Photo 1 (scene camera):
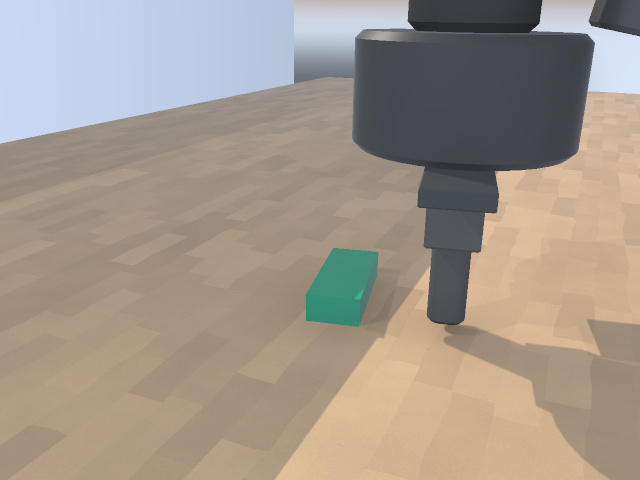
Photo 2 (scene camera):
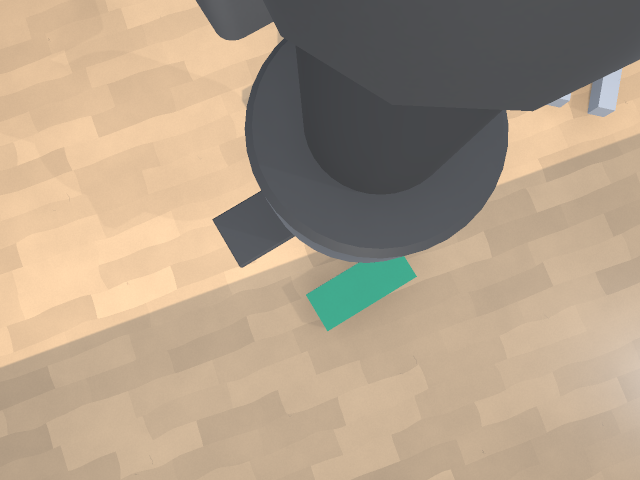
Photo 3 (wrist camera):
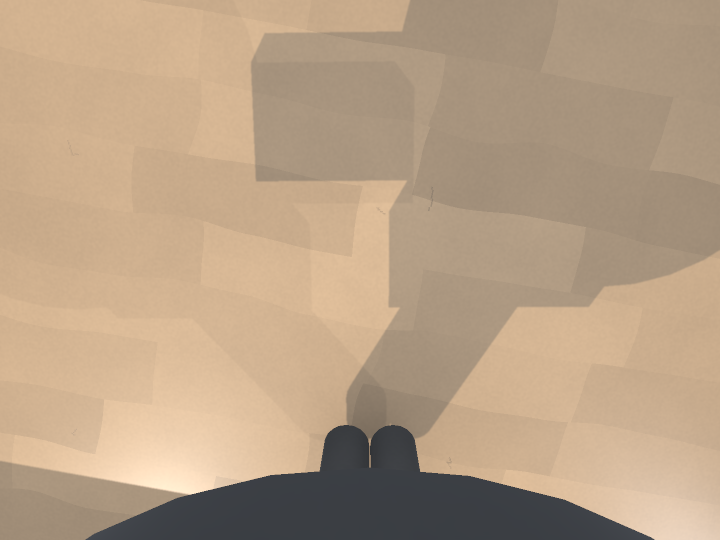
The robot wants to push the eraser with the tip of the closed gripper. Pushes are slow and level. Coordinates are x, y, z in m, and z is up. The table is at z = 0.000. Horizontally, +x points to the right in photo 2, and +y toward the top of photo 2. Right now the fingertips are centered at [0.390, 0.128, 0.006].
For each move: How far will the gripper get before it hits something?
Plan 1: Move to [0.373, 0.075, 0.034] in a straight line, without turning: All the way
